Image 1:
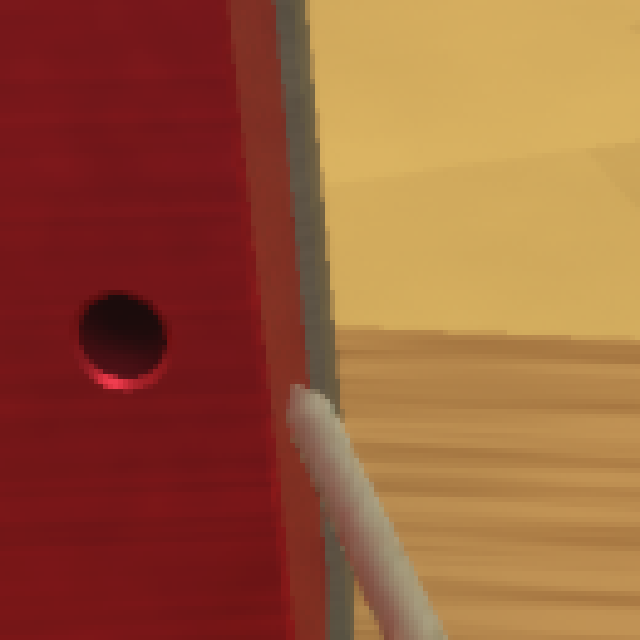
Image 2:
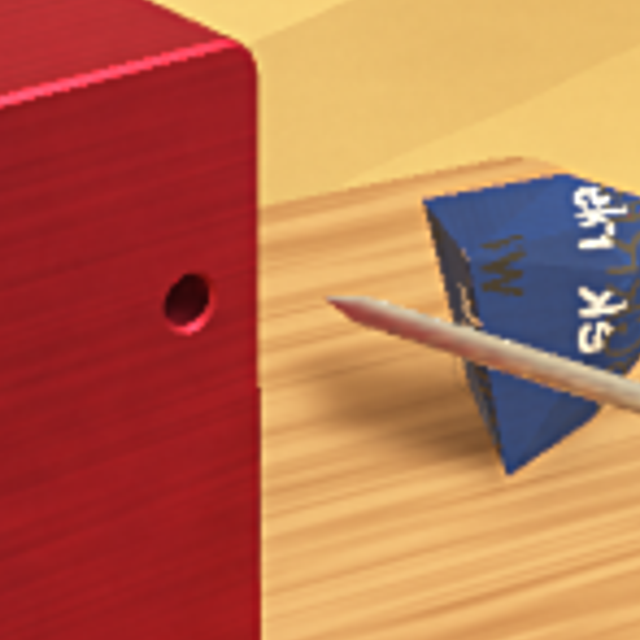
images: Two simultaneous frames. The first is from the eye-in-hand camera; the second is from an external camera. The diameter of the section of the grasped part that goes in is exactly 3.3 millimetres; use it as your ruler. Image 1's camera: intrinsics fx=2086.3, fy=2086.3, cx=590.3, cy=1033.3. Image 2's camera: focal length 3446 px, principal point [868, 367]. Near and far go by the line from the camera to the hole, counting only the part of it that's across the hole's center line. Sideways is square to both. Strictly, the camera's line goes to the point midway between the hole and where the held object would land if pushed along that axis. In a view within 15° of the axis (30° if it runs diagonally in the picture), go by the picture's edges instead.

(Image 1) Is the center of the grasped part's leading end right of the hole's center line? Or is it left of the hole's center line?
Right
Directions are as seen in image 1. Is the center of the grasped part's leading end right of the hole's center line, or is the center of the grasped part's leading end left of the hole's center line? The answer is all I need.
Right
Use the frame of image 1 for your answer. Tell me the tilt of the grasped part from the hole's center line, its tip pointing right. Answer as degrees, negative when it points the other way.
-11
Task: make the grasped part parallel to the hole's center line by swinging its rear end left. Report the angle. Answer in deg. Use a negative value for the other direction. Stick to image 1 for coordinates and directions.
11
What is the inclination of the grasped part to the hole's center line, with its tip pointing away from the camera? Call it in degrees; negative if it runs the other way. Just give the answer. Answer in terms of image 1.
4
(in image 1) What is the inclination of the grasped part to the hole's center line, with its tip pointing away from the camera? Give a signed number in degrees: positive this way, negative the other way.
4
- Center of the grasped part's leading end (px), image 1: [295, 386]
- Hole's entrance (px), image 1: [121, 341]
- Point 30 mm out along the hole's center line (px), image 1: [80, 556]
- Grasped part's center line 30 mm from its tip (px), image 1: [395, 597]
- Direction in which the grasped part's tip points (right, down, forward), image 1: [-0.29, -0.62, 0.73]
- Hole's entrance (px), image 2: [190, 302]
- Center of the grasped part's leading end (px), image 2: [326, 298]
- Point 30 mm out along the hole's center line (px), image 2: [369, 400]
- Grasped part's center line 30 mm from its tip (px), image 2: [552, 370]
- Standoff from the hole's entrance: 7.9 mm
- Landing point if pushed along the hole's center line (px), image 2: [280, 274]
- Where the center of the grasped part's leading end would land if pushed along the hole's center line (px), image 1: [298, 337]
